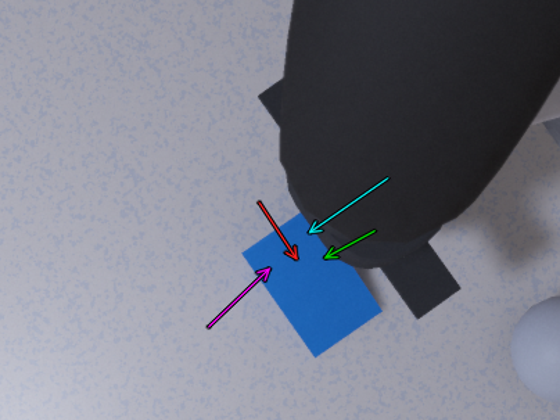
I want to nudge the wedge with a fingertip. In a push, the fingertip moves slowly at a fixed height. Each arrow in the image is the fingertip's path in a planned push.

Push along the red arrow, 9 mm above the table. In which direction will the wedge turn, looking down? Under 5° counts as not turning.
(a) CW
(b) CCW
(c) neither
c
